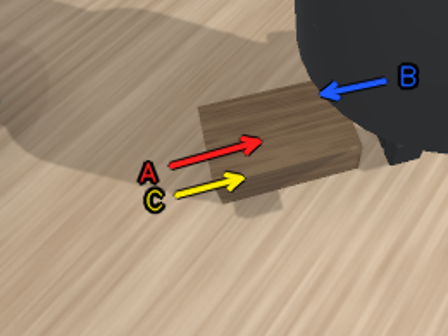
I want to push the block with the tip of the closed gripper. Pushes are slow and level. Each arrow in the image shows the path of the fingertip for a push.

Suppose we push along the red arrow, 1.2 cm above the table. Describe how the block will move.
It slides along with almost no turn.
